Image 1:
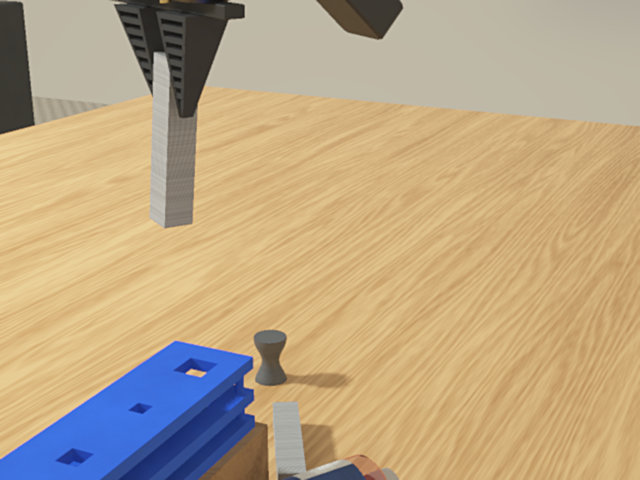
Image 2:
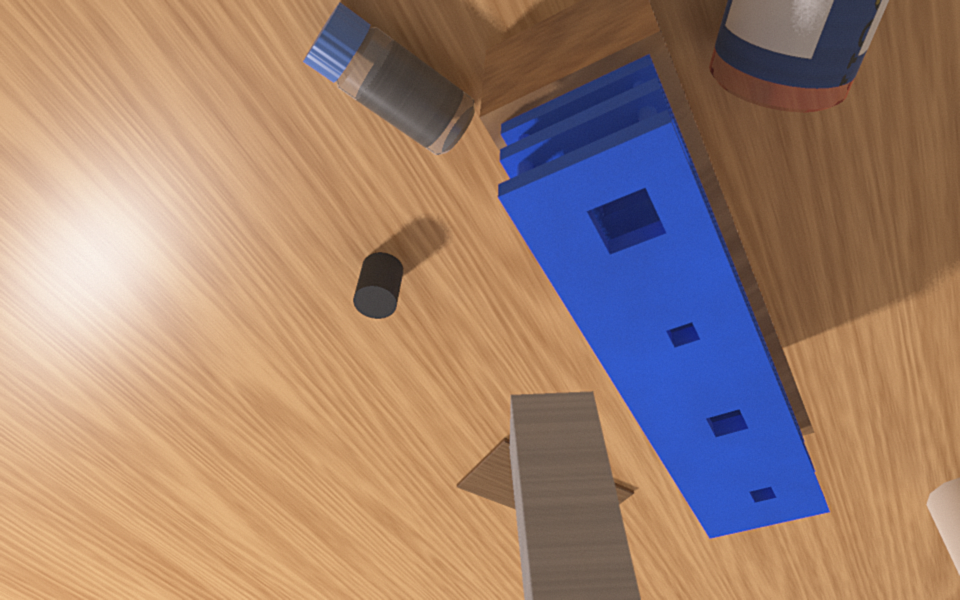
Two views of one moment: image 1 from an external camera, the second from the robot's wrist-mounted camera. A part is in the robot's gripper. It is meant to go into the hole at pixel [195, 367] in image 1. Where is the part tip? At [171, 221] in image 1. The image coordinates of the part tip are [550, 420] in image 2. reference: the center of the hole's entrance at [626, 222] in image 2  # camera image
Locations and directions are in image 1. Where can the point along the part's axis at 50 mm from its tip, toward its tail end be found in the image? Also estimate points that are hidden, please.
[174, 122]
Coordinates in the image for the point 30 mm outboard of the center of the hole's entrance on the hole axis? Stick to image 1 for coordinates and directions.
[193, 311]
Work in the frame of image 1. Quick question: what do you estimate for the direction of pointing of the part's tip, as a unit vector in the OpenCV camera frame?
[-0.09, 0.93, 0.36]
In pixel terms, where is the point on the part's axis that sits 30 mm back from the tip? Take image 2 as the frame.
[572, 560]
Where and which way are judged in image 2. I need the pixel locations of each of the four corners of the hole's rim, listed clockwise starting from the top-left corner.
[586, 211], [645, 187], [666, 233], [609, 254]
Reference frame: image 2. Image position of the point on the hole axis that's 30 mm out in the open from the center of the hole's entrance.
[640, 296]
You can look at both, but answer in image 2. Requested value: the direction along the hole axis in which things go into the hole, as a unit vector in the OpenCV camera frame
[0.04, -0.66, 0.75]
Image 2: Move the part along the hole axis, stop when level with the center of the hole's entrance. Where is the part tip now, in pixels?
[542, 213]
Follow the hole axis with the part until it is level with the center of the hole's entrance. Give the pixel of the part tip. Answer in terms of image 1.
[178, 350]
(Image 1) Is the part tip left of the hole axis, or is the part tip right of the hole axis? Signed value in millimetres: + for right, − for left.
-8.4
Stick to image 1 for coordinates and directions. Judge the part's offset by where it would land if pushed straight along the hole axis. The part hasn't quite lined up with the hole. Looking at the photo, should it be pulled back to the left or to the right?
It should be pulled back to the right.
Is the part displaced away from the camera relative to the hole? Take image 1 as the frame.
Yes
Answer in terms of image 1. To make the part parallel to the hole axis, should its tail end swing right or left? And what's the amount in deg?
left, 5°
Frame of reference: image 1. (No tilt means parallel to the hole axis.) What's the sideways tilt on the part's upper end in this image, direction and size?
Right, 5°
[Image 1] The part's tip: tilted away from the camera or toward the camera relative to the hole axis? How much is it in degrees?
away, 3°
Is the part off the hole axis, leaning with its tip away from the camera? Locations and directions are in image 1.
yes
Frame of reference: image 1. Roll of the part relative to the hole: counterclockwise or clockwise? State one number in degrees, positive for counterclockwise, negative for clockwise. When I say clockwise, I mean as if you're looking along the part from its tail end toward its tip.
-28
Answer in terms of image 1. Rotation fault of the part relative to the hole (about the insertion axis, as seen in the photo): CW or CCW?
CW
